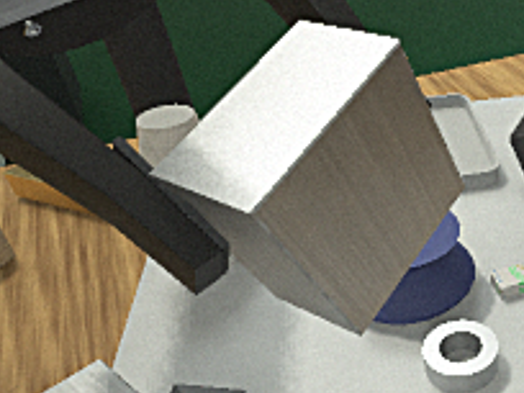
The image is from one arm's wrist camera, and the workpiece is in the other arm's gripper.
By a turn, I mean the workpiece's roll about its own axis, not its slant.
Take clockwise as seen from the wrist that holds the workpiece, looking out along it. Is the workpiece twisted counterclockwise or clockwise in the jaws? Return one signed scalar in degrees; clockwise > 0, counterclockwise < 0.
15
